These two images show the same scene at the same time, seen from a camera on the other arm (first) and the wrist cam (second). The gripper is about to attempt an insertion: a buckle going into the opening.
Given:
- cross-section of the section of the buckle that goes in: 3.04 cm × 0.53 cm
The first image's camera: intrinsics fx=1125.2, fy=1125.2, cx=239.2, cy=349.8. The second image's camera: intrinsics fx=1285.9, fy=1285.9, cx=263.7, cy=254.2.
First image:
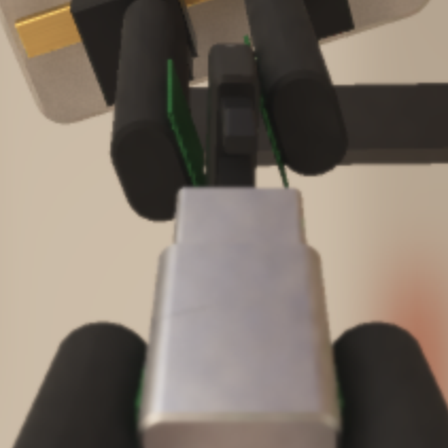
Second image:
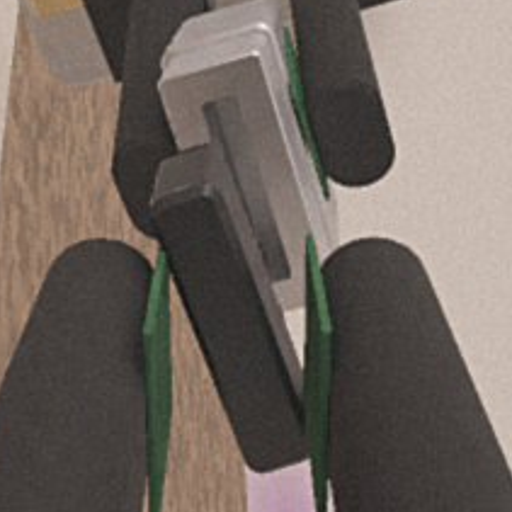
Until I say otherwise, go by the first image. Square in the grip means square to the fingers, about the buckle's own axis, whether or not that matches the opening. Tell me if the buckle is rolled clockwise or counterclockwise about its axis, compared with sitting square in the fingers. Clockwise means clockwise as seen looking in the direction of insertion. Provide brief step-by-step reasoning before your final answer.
Across its leading end, its midline runs from (222, 214) to (254, 214)
Square in the fingers, that would run from (222, 219) to (253, 210)
So it's rolled about 19° counterclockwise
=> counterclockwise

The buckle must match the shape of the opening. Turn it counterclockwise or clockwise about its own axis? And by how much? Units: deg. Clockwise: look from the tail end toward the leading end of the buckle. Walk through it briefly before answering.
Across its leading end, its midline runs from (222, 214) to (254, 214)
Matched to the opening, that would run from (222, 215) to (254, 214)
So it's rolled about 2° counterclockwise
=> 2° clockwise

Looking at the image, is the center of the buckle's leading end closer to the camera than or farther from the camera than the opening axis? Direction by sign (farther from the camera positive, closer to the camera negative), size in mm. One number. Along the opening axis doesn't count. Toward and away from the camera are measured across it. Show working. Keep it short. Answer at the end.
The first image: leading end at (238, 214), opening at (239, 319)
The second image: leading end at (234, 237), opening at (247, 193)
Let g be the gap along the axis, d the offset away from the first image's camera, and s the offset to the right in the first image
s ≈ -0.2 mm
In the first image it looks 17.0 mm out along the axis: 0.54 g - 0.84 d = 17.0
In the second image it looks 6.2 mm out along the axis: 0.28 g + 0.86 d + 0.43 s = 6.2
Solving: g = 28.4 mm, d = -2.0 mm
=> -2.0

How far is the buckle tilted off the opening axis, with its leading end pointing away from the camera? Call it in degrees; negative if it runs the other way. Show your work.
Leading end at (238, 214)
30 mm back along its center line: (229, 142)
If it were straight, that would be at (238, 140)
The difference has a component of 2.2 px farther from the camera
At about 5.04 px/mm, that's 2.2 / 5.04 = 0.4 mm
Its tail end leans asin(0.4 / 30) = 1° that way, so its leading end points closer to the camera
=> -1

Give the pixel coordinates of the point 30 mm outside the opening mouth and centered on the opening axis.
(239, 221)

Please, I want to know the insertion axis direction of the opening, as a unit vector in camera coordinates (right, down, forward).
[0.00, 0.56, -0.83]

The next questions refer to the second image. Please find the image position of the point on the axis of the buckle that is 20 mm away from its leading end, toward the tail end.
(234, 289)

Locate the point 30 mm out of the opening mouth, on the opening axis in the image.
(237, 255)

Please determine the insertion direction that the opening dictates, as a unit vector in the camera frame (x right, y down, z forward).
[0.04, -0.32, 0.95]

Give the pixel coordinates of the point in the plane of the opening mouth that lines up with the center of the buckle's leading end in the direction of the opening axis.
(245, 180)

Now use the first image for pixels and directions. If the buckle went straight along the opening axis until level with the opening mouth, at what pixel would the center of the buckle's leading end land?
(238, 306)
